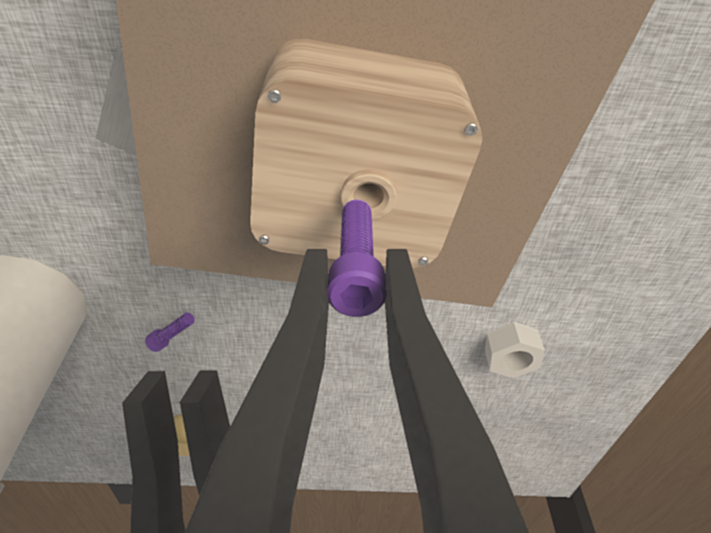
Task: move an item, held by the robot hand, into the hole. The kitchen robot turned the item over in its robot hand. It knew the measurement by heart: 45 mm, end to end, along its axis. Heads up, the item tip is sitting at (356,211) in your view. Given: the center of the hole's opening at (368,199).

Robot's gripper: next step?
Swing the item's rear end 7.2 deg farther from the camera, pivoting on its tip. Move the item 4.1 mm right and 1.1 mm farther from the camera. Then slide it straight in.

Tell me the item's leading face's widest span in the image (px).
29 px

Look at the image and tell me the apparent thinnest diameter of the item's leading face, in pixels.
25 px

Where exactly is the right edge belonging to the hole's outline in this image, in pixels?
(384,198)

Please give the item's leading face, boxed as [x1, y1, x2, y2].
[342, 199, 371, 224]

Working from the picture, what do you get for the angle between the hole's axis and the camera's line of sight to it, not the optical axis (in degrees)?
35.0 deg

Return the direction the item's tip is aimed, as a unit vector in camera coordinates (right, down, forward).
[0.00, -0.58, 0.82]

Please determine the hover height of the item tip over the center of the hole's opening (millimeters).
8.9 mm

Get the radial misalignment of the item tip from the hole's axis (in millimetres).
4.2 mm
